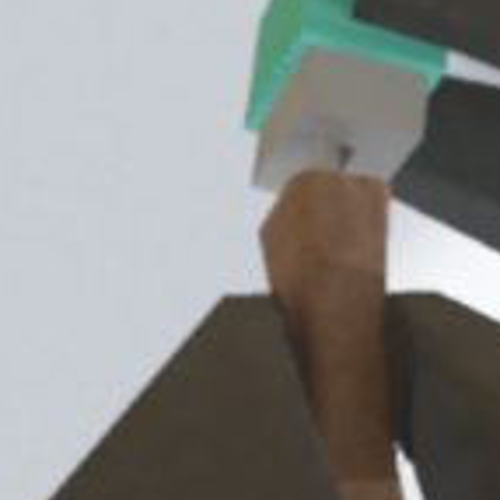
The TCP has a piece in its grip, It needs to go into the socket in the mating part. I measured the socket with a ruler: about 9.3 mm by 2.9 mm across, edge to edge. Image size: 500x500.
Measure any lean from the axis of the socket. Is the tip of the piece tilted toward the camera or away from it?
away
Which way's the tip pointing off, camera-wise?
Away from the camera.
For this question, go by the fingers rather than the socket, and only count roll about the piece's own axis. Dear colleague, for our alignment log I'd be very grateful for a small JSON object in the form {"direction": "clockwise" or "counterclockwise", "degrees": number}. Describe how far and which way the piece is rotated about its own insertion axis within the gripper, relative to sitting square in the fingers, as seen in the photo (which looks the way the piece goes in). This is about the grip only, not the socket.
{"direction": "clockwise", "degrees": 15}
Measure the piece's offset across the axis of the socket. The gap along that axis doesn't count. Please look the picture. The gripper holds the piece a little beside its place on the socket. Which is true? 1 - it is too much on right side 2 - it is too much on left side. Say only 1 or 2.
2
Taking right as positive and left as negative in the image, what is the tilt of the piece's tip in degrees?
-9°
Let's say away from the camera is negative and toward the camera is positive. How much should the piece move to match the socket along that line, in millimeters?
-3.4 mm
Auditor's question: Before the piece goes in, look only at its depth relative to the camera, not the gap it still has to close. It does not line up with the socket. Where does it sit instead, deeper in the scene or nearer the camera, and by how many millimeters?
Nearer the camera, 3.4 mm
